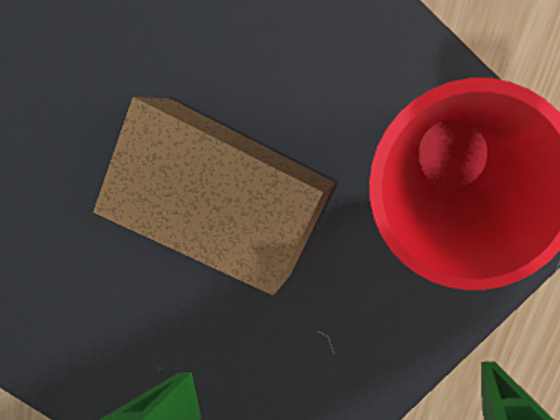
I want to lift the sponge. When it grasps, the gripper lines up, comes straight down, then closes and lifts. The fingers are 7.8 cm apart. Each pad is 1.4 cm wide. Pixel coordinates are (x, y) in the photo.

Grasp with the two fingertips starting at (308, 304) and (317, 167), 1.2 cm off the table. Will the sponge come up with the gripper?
No
